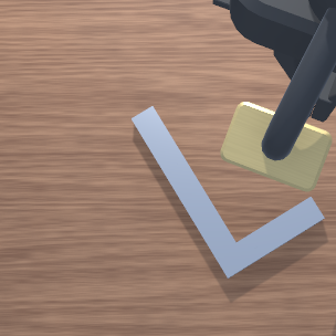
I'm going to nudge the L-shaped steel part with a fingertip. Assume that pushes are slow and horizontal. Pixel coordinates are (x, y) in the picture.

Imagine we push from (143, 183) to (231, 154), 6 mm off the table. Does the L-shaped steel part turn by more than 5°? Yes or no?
Yes
